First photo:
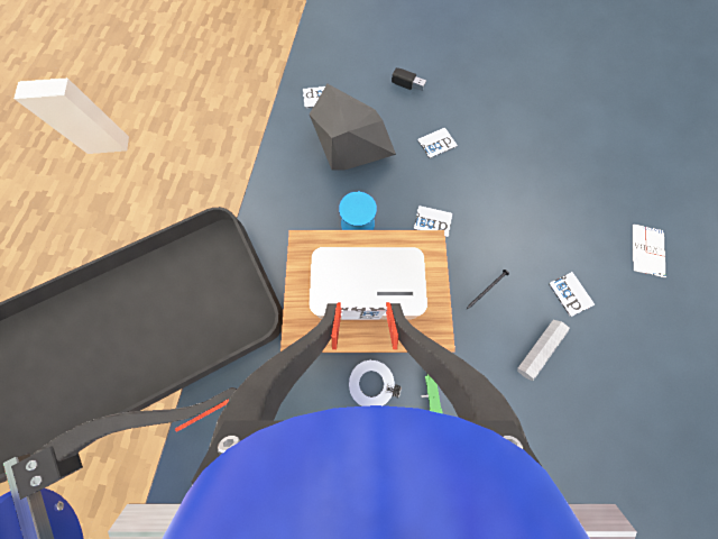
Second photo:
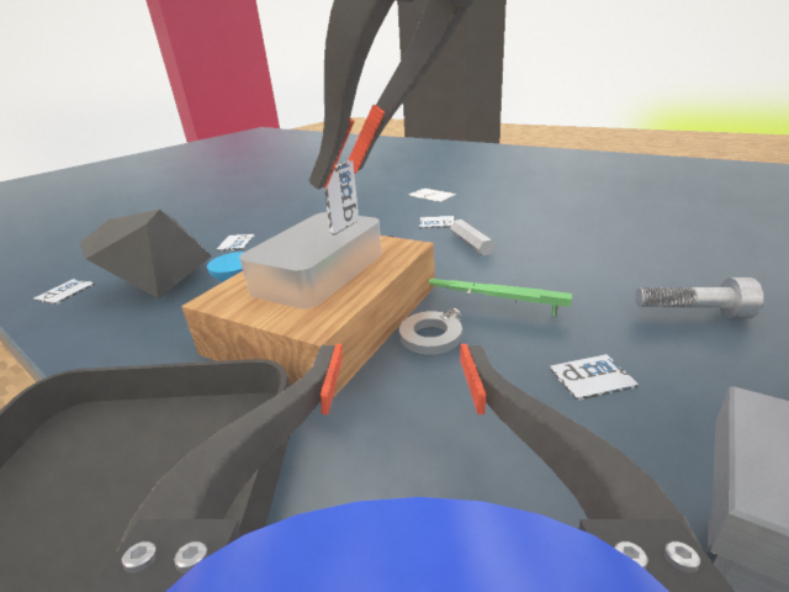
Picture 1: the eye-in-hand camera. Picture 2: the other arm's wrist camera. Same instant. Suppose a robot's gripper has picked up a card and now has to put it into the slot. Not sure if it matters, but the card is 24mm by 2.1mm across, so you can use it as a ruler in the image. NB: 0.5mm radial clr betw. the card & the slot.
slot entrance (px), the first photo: (395, 293)
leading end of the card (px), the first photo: (360, 317)
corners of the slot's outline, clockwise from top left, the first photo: (377, 291), (413, 291), (413, 295), (377, 295)
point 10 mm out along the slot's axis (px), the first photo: (397, 290)
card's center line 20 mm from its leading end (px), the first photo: (362, 312)
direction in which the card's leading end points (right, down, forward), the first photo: [-0.06, 0.30, 0.95]
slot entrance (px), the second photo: (345, 227)
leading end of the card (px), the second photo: (345, 226)
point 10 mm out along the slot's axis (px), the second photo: (343, 211)
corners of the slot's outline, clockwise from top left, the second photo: (331, 235), (354, 220), (358, 221), (335, 235)
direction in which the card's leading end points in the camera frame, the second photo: [0.06, 0.90, 0.44]
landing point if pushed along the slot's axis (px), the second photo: (347, 246)
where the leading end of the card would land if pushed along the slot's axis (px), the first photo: (360, 319)
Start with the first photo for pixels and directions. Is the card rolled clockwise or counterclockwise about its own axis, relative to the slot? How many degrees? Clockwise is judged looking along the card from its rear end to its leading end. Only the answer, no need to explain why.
0 degrees
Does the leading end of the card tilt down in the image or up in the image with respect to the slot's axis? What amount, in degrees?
1 degree down
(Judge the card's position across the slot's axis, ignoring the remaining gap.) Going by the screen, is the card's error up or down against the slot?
The error is down on the screen.
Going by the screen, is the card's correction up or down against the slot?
The correction is up on the screen.
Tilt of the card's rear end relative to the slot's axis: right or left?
right
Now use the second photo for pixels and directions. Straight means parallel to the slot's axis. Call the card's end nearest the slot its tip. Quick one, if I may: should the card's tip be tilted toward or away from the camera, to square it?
Away
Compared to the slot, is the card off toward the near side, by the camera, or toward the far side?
Toward the near side, 29.8 mm.
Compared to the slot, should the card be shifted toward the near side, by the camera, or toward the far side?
Toward the far side, 29.8 mm.
